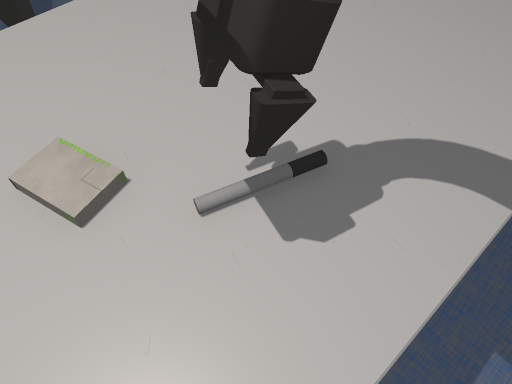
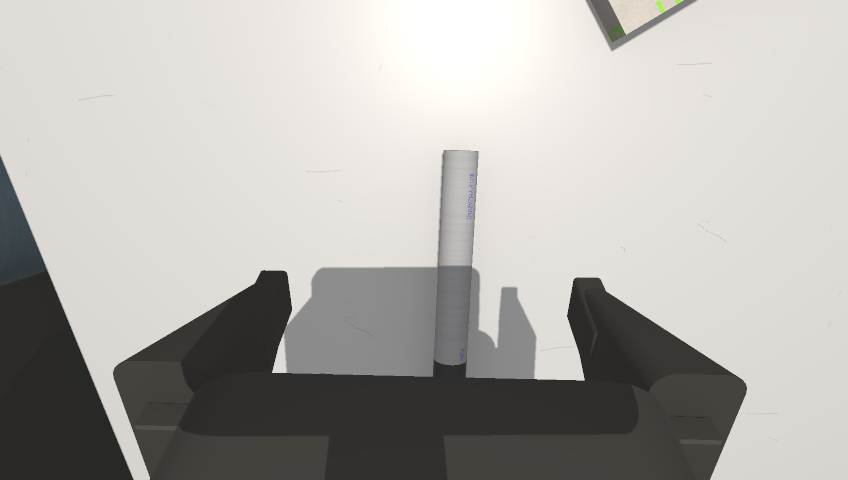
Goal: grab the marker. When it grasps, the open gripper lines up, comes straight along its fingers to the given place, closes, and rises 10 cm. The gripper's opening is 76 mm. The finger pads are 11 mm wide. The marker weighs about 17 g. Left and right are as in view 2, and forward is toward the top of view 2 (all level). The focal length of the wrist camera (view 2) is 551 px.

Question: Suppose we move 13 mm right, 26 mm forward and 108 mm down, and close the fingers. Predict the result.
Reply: It's held firmly, and lifts cleanly.

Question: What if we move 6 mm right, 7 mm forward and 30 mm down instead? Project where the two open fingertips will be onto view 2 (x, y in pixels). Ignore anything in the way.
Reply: (330, 245) and (565, 250)

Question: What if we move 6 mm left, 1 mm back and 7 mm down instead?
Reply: (274, 286) and (541, 292)
